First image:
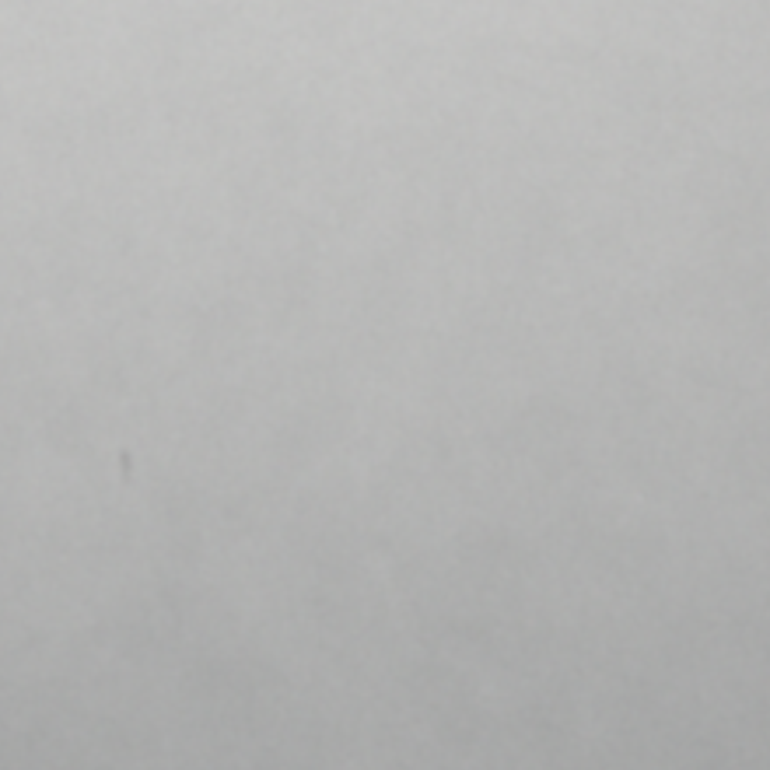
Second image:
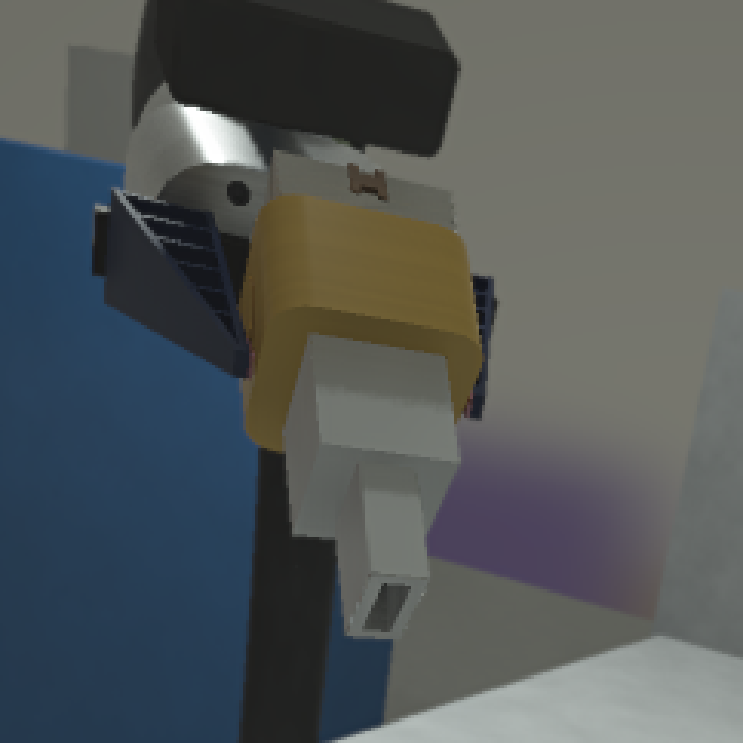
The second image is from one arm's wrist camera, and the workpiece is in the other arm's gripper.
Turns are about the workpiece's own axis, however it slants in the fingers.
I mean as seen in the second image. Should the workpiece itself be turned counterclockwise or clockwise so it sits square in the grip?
Clockwise

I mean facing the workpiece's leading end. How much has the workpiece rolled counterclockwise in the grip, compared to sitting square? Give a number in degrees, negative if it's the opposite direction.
2
